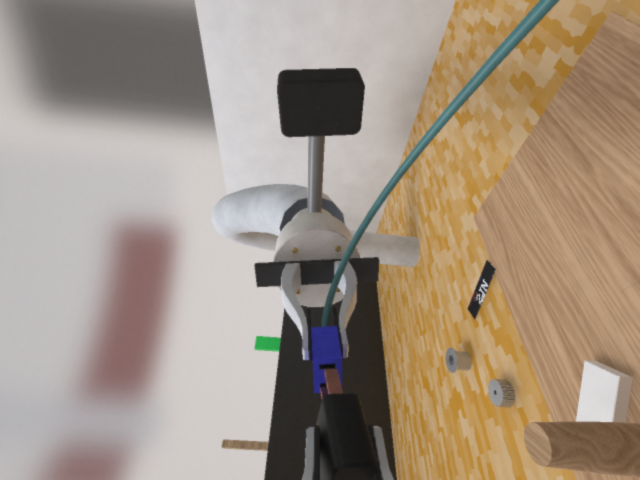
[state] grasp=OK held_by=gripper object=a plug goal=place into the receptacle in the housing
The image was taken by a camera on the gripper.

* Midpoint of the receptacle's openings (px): (327,376)
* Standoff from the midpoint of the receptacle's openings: 3.1 mm
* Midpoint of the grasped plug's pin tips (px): (328,378)
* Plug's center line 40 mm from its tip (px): (345,465)

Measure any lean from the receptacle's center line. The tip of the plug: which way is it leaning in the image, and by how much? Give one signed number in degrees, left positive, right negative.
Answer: 5°

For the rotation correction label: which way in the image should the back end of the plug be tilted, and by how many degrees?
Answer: Left, 5°

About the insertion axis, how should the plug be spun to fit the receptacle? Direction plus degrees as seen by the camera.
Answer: CCW 10°

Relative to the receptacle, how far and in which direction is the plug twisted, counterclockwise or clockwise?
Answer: It's twisted 10° clockwise.
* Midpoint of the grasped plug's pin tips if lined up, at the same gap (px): (328,380)

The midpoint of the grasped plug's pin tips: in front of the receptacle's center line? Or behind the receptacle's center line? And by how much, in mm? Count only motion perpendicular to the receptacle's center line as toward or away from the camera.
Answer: In front, 1.7 mm

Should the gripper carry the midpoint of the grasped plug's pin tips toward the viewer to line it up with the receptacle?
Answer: No

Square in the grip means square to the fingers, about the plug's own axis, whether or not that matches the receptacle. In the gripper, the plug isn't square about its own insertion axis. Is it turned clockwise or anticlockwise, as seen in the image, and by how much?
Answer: clockwise, 11°

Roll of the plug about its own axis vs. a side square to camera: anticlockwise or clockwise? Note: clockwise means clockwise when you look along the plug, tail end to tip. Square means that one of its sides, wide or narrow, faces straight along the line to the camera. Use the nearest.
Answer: Clockwise
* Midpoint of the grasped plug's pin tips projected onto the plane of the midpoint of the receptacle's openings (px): (327,373)
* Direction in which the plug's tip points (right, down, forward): [-0.14, -0.48, 0.86]

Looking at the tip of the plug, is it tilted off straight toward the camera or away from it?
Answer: Toward

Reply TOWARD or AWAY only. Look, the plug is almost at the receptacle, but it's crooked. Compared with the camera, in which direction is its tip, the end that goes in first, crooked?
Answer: TOWARD
